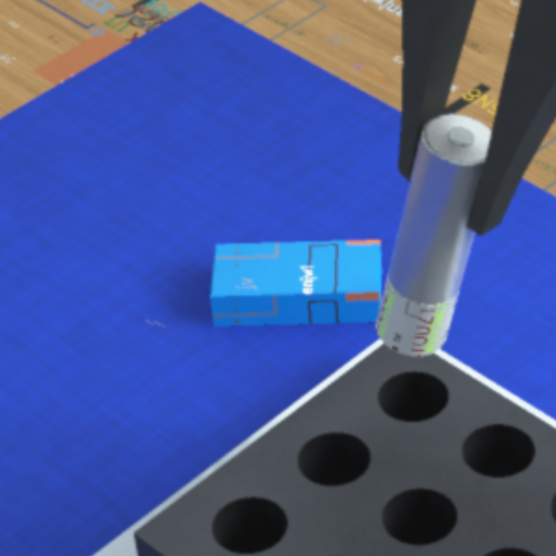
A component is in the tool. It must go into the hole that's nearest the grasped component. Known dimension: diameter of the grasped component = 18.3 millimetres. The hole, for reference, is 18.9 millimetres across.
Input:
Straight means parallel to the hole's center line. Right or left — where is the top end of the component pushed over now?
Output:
It is pushed over to the right.

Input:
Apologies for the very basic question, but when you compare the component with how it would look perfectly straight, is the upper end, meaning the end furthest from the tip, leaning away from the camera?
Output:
No

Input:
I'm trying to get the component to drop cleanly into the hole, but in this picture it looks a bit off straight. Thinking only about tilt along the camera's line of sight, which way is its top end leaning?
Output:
Toward the camera
